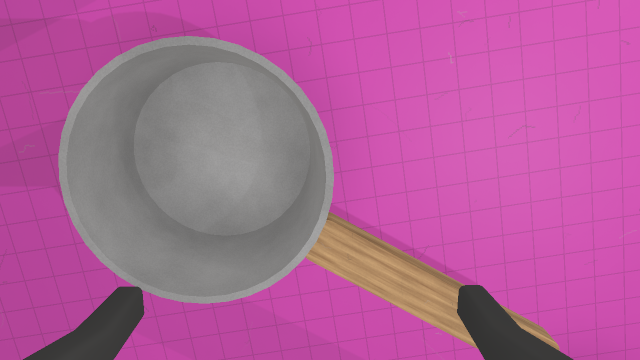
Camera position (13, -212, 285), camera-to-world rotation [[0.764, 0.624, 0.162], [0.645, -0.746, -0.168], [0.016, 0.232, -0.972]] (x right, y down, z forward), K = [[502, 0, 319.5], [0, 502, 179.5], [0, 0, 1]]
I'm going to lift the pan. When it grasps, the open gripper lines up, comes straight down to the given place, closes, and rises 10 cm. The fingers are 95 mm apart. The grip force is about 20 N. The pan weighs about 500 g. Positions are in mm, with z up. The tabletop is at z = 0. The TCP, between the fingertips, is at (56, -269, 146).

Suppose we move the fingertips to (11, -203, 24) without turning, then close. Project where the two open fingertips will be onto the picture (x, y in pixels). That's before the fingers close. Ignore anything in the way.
(224, 41) and (414, 42)

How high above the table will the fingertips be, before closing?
24 mm

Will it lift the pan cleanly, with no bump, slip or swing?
No

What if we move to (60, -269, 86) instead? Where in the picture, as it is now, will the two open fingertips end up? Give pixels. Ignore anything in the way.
(197, 239) and (423, 239)

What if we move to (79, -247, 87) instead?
(264, 229) and (492, 229)

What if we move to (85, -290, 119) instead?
(196, 353) and (452, 352)

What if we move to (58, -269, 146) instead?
(147, 305) and (461, 304)

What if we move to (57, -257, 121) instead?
(189, 246) and (463, 246)

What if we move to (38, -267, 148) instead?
(92, 264) and (417, 263)

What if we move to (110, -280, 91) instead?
(272, 333) and (493, 332)
